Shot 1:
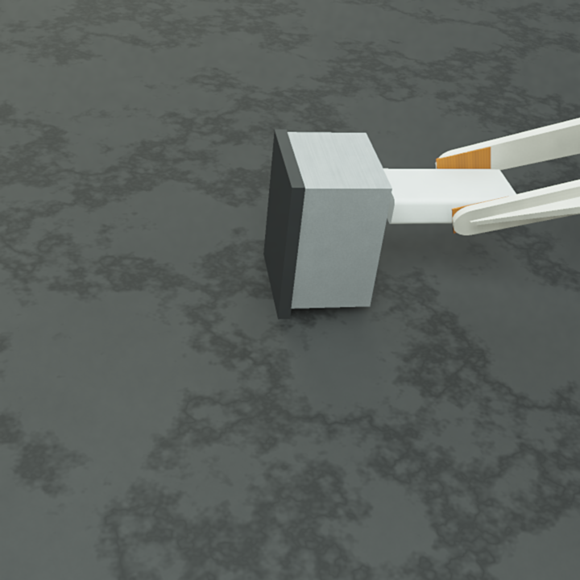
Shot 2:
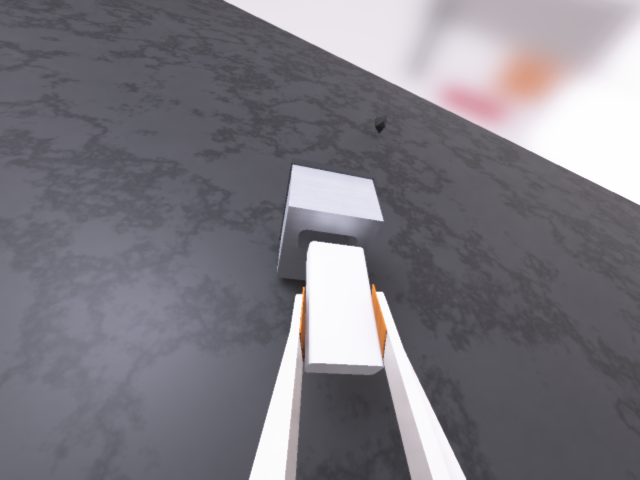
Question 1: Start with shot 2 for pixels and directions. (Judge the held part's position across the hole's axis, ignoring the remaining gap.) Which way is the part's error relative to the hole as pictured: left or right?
Right
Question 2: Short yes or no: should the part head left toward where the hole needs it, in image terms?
Yes
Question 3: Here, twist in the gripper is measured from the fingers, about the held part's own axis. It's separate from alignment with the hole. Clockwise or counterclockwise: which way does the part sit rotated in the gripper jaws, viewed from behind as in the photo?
Clockwise
